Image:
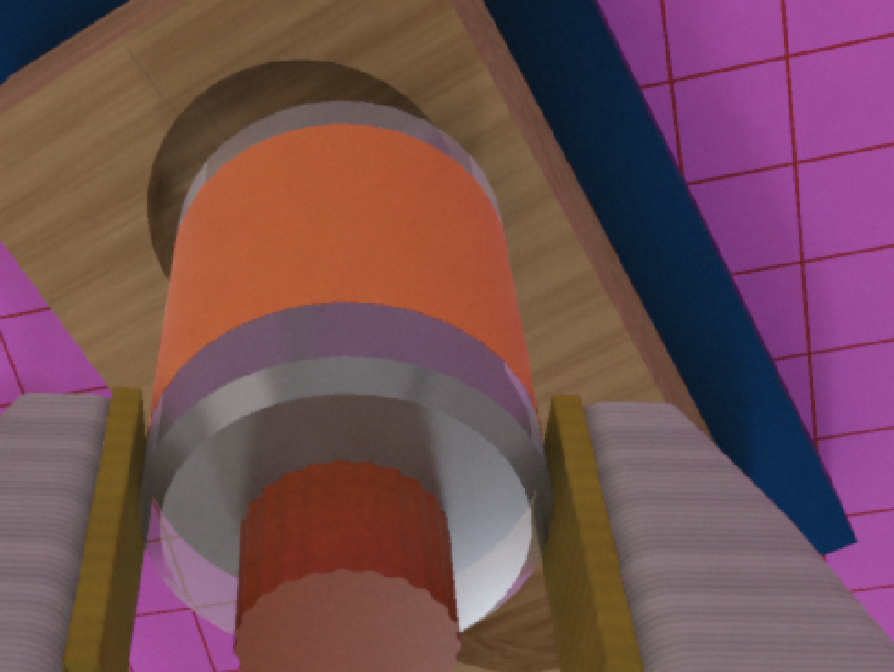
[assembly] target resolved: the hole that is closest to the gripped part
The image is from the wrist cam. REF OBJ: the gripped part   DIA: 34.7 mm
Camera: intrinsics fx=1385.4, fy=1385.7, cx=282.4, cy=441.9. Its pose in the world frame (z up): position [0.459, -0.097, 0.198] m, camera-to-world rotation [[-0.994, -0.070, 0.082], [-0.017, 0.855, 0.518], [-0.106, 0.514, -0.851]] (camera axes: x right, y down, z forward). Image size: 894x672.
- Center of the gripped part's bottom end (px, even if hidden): (339, 239)
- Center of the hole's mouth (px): (304, 218)
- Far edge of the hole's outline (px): (275, 356)
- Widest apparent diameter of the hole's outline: 318 px
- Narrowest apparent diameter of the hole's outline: 297 px
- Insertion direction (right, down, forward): [0.11, -0.51, 0.85]
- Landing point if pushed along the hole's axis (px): (343, 218)
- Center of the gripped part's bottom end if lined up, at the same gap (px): (298, 240)
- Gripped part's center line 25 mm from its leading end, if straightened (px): (319, 345)
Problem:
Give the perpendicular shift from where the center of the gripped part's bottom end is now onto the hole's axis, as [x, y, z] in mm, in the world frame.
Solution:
[4.4, 0.3, 0.0]
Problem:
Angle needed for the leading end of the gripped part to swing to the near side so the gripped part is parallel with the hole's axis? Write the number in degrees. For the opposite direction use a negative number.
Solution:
-8
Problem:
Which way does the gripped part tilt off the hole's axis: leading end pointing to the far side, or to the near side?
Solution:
Near side
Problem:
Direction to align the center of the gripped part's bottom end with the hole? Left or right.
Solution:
Left
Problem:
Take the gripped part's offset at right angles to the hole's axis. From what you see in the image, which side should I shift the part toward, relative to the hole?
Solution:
The left
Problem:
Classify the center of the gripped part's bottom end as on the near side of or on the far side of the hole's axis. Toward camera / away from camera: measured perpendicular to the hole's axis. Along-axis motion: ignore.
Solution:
Near side
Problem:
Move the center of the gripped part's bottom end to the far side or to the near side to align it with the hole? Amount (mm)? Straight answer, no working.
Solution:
Far side, 1.0 mm
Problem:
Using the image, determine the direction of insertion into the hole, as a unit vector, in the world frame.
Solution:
[0.00, 0.00, -1.00]
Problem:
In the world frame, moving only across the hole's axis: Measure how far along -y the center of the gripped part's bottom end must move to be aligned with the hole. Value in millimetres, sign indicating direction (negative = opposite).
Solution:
-0.3
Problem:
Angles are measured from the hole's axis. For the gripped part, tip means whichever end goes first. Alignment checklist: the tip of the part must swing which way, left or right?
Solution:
right
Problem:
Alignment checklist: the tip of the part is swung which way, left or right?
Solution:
left
